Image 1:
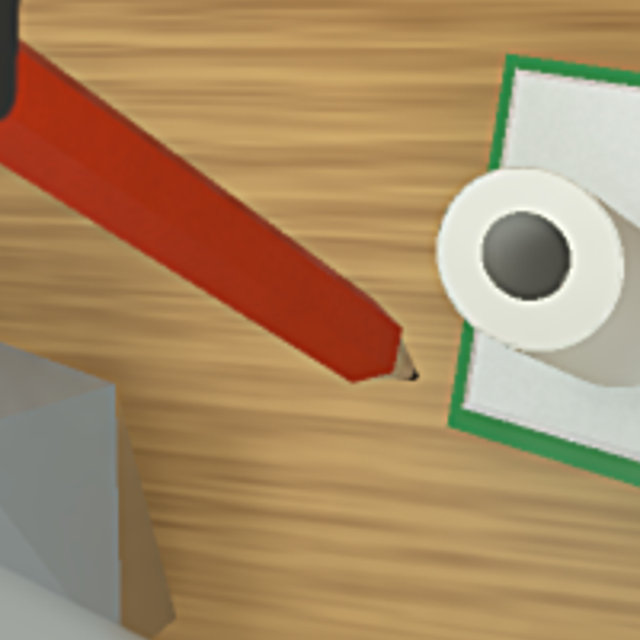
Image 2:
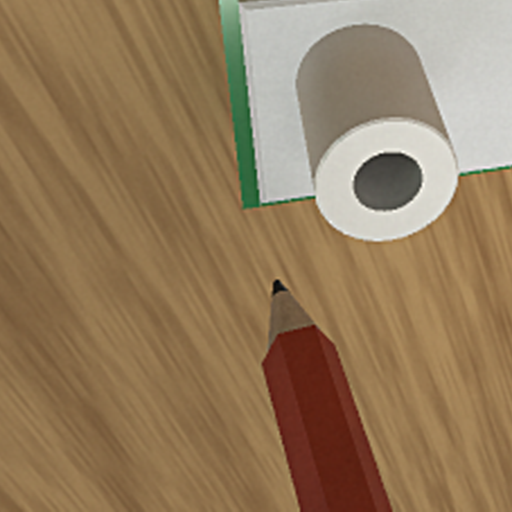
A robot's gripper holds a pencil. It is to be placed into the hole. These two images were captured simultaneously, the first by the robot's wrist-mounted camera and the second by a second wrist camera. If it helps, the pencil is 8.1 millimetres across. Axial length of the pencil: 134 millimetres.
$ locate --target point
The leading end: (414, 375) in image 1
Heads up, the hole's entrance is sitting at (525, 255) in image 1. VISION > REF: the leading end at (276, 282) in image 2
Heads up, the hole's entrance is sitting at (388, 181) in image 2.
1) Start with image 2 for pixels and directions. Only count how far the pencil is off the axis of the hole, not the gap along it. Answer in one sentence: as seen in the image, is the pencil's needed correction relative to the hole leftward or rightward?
Its needed correction is rightward.
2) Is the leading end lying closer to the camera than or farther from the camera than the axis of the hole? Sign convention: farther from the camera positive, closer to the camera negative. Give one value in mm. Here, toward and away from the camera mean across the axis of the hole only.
-3.2
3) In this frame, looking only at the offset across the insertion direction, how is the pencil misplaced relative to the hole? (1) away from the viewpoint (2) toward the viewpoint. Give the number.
2
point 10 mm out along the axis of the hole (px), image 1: (495, 237)
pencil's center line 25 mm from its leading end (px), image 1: (315, 308)
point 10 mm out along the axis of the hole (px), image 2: (399, 221)
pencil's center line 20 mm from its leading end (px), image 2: (309, 388)
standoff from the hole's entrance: 21.1 mm
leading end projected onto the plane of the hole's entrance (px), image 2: (265, 189)
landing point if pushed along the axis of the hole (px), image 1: (486, 402)
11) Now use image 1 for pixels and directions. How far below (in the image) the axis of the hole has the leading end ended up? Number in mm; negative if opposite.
16.2
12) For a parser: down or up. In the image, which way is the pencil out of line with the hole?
down
